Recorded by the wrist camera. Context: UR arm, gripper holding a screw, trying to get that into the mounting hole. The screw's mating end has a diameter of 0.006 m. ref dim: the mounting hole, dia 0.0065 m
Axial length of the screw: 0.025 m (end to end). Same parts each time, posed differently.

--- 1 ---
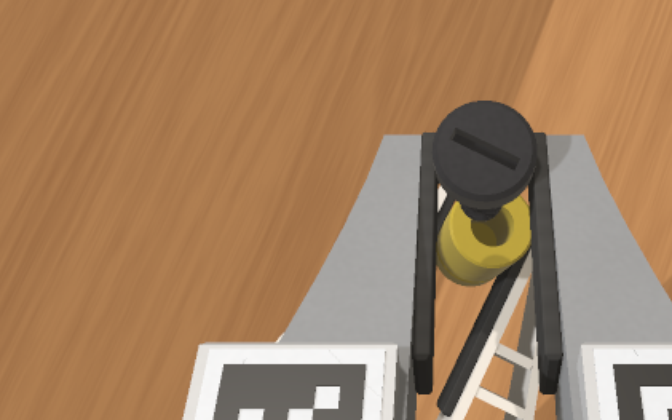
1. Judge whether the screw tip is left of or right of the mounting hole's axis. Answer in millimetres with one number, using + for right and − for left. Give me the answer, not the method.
-3.2

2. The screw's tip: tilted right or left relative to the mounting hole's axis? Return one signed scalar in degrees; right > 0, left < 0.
8.5

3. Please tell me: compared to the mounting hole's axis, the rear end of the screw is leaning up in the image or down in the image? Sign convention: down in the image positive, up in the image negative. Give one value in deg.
-0.1
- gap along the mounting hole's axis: 9.2 mm

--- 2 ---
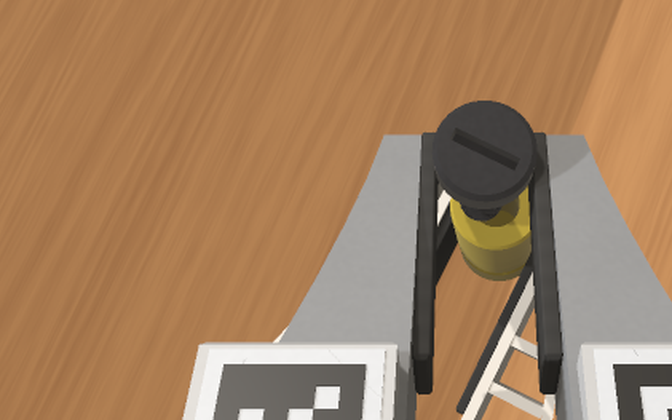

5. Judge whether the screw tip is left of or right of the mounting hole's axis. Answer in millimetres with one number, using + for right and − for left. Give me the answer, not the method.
-1.9

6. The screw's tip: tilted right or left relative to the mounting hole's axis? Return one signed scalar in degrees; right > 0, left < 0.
-2.7

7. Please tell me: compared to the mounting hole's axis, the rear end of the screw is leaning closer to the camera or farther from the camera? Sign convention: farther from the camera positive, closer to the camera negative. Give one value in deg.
-3.9
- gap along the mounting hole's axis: 1.0 mm
